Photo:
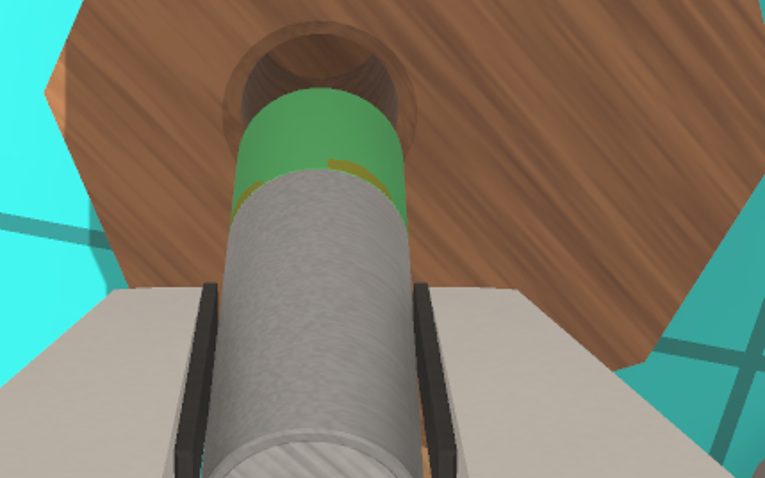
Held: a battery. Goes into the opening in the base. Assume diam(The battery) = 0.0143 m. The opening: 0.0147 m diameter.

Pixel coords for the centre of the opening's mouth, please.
(319, 116)

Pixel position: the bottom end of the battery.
(320, 162)

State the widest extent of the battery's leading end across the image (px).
165

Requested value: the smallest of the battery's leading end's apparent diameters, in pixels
147

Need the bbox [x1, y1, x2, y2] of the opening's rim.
[240, 39, 399, 190]

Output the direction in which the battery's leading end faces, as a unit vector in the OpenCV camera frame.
[0.01, -0.54, 0.84]

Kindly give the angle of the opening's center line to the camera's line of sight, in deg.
19.2

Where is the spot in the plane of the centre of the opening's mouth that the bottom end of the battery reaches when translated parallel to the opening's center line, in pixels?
(320, 117)

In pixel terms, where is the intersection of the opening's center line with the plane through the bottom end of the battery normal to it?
(319, 160)

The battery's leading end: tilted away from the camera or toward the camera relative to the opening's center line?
Toward

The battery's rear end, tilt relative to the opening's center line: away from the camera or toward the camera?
Away

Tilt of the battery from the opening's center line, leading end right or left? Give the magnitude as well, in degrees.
0.6 deg right
